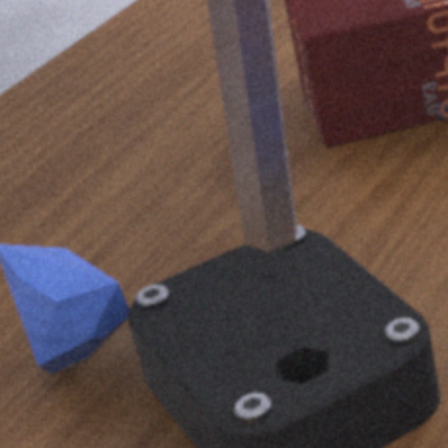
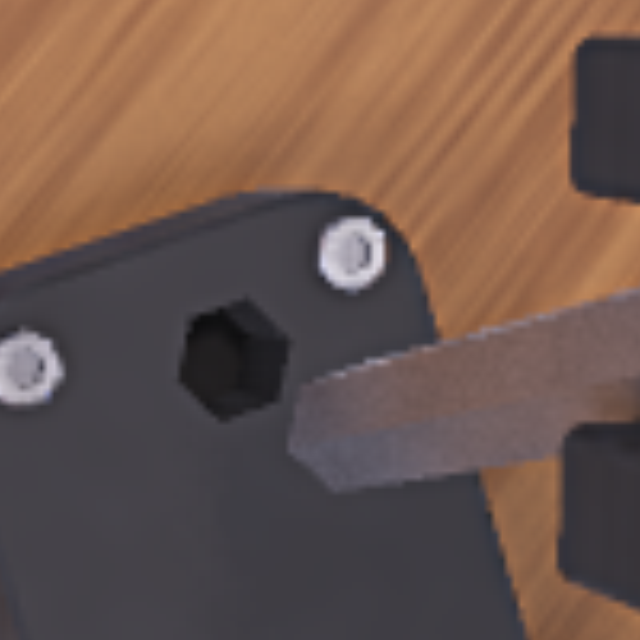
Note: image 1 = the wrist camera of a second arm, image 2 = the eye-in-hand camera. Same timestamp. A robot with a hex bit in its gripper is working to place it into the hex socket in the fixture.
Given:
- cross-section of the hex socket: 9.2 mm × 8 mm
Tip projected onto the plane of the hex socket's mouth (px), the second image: (236, 407)
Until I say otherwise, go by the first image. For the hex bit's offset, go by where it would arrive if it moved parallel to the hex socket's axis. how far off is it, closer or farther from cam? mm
farther, 3 mm
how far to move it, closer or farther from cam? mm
closer, 3 mm
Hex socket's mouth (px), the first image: (302, 365)
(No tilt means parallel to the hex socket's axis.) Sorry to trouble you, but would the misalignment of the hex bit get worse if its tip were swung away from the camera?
Yes
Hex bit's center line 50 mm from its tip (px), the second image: (631, 366)
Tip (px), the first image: (271, 236)
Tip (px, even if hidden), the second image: (343, 428)
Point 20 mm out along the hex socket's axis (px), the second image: (330, 374)
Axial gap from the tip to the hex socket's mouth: 22 mm
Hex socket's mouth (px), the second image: (234, 359)
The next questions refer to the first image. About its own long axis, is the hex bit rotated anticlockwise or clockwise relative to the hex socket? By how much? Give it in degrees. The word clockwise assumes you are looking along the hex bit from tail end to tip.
Clockwise, 1 degree
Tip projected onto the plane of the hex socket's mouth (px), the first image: (297, 352)
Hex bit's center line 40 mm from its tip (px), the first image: (239, 4)
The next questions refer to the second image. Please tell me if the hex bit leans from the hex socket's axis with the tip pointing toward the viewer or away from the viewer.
Away
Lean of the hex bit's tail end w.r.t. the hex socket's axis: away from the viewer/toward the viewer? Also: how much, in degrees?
Toward, 5 degrees
